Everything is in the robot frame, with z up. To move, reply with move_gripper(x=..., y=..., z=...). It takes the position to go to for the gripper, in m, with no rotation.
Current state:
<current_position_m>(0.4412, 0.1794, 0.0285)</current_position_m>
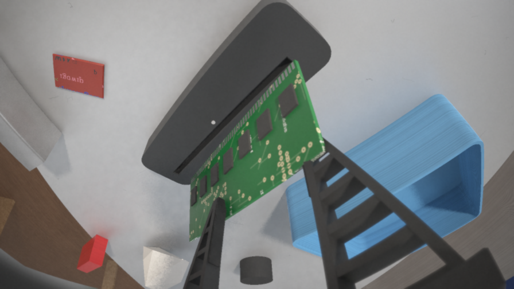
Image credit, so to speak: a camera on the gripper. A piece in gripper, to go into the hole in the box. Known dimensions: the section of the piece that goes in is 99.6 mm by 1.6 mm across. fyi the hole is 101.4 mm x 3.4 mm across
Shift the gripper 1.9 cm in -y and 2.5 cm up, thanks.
move_gripper(x=0.4412, y=0.1604, z=0.0535)
